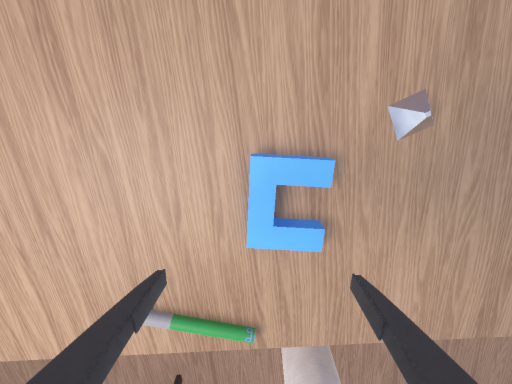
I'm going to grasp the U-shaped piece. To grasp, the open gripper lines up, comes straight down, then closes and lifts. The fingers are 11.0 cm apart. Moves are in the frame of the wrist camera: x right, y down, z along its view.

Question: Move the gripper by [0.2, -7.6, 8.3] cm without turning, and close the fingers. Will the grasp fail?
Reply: Yes

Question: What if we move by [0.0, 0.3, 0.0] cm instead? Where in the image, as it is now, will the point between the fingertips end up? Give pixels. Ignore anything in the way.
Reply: [258, 283]

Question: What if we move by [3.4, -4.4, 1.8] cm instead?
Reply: [308, 203]

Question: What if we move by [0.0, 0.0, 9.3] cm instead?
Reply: [257, 242]

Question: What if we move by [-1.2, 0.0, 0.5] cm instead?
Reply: [238, 275]
